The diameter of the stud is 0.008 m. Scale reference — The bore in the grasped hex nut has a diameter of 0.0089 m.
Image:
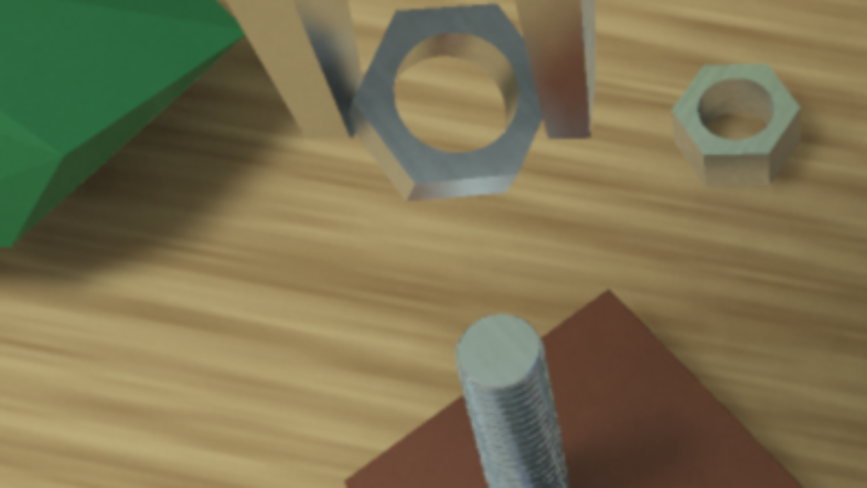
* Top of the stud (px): x=498, y=349
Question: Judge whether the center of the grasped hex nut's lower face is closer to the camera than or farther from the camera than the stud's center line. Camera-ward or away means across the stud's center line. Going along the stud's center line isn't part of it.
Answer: Closer
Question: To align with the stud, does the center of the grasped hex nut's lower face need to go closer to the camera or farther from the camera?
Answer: Farther
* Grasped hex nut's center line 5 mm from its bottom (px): x=453, y=98
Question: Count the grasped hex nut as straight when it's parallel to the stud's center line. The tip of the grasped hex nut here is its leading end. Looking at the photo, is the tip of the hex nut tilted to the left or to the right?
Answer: To the left.
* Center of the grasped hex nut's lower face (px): x=446, y=113
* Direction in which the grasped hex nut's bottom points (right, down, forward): [-0.26, 0.24, 0.93]
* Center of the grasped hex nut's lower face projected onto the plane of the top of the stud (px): x=506, y=382
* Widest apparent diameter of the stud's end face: 86 px
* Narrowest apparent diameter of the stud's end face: 73 px
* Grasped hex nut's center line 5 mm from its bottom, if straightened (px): x=437, y=73
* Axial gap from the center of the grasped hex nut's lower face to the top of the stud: 4.06 cm
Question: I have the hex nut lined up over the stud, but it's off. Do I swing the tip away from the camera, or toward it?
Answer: Toward the camera.
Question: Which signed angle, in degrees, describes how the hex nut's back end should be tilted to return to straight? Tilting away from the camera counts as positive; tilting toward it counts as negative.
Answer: +25°
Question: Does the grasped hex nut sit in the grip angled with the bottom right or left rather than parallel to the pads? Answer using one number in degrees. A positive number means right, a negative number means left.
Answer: -15
